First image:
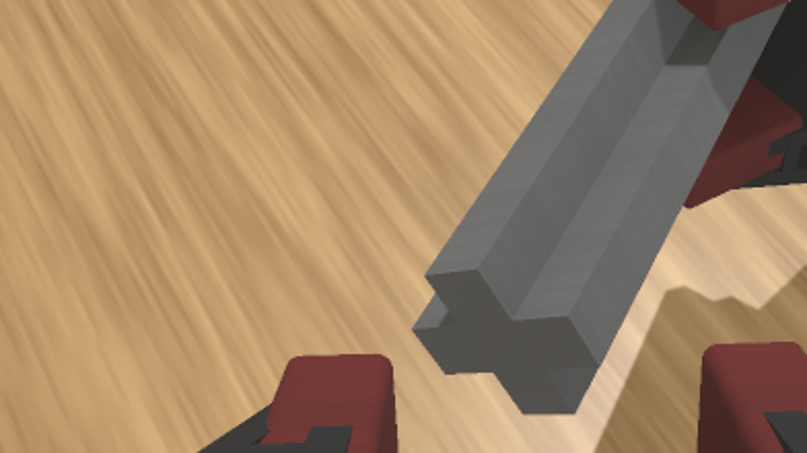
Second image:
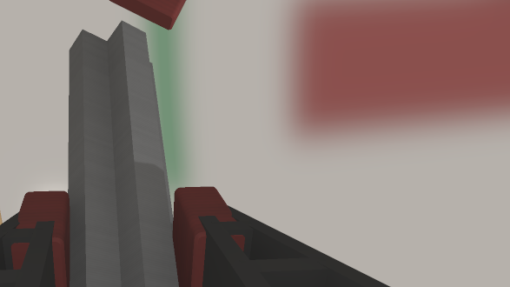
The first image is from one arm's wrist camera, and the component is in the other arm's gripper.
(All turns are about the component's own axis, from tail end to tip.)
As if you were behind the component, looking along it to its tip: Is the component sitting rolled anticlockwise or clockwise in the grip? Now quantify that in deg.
clockwise, 30.5 degrees

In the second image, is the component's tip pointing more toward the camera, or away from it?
away

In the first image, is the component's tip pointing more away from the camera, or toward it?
toward

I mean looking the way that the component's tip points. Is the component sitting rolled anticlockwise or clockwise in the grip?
clockwise

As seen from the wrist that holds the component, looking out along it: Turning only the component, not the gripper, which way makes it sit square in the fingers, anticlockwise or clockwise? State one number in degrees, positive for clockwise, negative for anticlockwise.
-30.5

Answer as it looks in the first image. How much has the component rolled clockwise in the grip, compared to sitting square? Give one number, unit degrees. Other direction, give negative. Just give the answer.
-30.5
